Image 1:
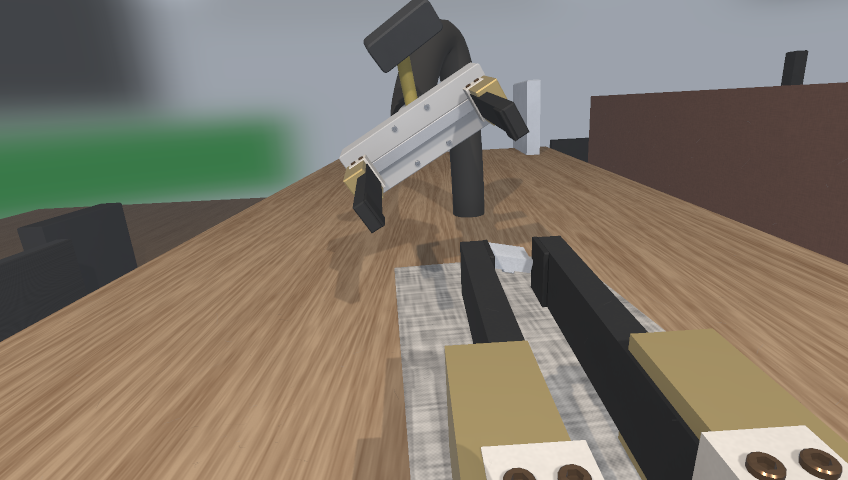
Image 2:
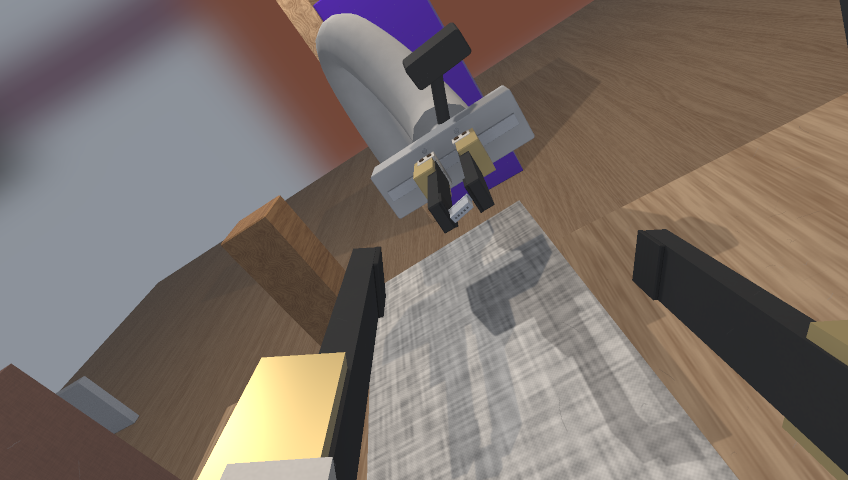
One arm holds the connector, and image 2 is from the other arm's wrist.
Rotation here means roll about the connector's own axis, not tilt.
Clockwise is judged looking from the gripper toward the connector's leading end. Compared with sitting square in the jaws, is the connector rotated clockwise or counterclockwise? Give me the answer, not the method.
Clockwise

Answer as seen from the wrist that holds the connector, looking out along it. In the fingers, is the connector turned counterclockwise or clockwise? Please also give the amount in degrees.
Clockwise, 12°

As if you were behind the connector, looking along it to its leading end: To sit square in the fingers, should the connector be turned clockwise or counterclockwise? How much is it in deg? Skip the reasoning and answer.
Counterclockwise, 12°

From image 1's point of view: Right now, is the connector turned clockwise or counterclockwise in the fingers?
Clockwise

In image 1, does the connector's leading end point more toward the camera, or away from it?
Away
